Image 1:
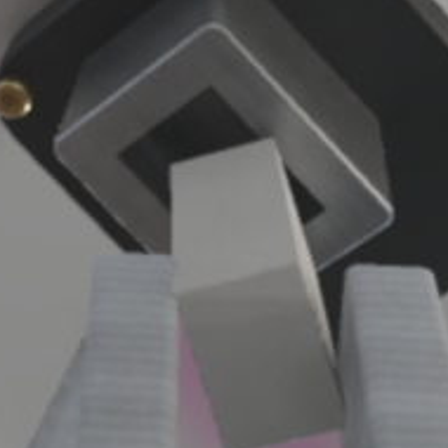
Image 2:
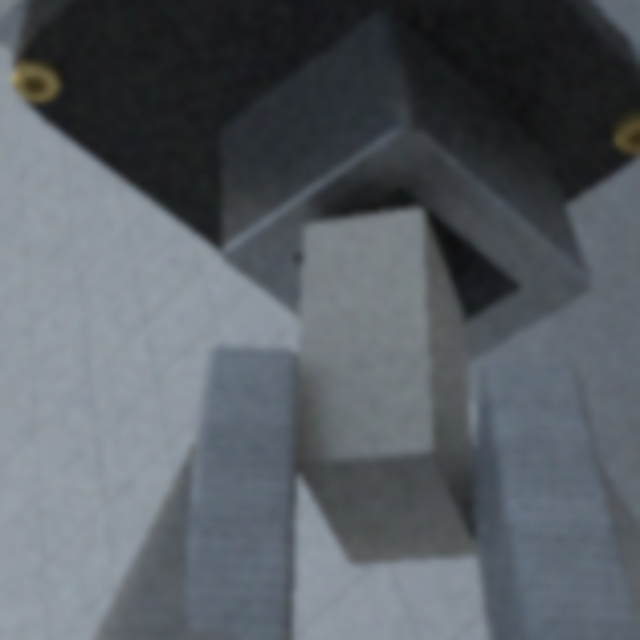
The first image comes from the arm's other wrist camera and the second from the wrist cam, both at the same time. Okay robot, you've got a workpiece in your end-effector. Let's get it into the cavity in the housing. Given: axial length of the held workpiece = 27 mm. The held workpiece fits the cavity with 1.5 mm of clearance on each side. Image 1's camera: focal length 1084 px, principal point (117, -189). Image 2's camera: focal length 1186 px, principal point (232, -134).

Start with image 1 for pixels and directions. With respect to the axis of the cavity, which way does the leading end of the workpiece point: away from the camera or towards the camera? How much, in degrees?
away, 6.3 degrees
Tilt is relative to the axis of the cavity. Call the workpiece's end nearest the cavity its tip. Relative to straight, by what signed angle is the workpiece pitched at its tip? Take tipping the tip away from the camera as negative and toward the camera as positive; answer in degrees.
-6.3°
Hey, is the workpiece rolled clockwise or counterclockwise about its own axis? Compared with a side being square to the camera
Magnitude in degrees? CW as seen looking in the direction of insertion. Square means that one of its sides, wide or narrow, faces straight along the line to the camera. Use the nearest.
counterclockwise, 9.3 degrees
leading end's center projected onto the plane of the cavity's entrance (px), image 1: (244, 207)
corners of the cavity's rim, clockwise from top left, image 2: (292, 258), (401, 184), (523, 287), (415, 352)
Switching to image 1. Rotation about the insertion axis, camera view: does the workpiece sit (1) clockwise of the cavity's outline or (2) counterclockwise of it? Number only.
1
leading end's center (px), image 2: (385, 268)
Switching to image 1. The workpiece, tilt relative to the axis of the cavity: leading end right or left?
left
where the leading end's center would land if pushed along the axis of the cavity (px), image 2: (383, 252)
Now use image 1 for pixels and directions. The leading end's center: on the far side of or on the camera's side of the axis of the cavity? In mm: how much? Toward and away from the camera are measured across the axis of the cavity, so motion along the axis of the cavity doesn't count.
far side, 3 mm
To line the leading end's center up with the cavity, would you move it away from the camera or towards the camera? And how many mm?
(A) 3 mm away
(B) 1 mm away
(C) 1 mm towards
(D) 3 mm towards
D
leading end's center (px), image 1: (243, 219)
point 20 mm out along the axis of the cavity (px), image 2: (435, 430)
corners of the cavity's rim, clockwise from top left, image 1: (115, 155), (210, 84), (327, 209), (229, 275)
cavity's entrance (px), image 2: (408, 272)
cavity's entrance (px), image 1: (220, 182)
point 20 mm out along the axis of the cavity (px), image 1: (210, 292)
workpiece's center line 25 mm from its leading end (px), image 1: (261, 351)
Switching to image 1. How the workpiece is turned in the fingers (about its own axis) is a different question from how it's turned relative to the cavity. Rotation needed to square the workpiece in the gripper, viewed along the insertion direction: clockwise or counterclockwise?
Clockwise
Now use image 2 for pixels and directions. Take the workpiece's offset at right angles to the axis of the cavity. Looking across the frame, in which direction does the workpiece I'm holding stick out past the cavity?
To the left.
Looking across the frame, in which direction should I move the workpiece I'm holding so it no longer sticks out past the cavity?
To the right.
